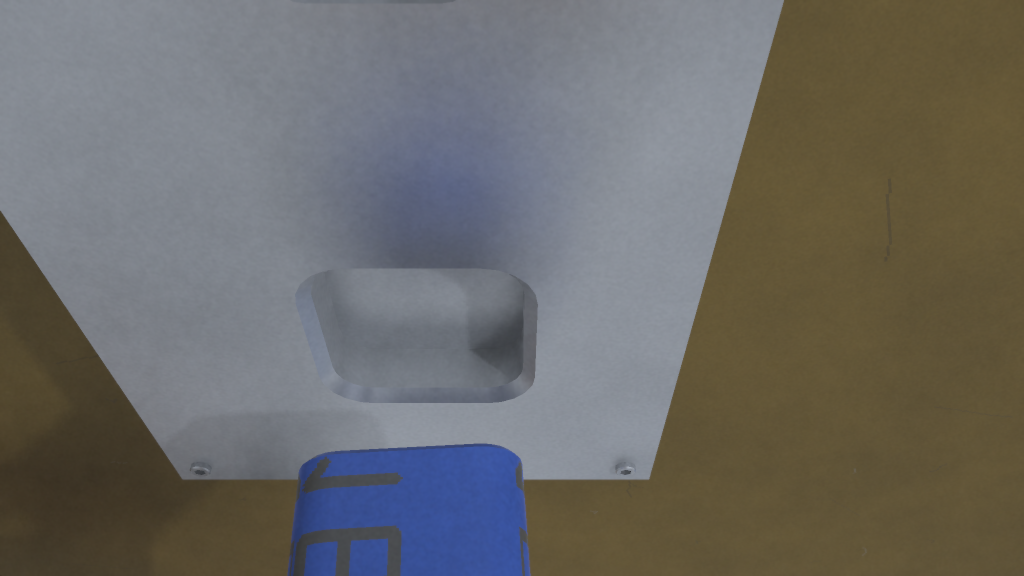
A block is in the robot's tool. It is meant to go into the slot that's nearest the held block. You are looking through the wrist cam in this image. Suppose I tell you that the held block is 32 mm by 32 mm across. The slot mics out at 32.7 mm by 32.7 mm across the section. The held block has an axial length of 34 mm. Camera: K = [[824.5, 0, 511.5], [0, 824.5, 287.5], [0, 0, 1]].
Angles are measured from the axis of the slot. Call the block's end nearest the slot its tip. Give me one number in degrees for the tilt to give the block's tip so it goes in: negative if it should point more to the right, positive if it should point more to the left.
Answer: -3.5°

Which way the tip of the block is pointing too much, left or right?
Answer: It points too much to the left.

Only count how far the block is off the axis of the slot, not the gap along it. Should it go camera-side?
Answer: Yes.

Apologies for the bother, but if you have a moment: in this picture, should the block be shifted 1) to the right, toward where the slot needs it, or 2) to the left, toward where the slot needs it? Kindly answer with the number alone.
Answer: 2
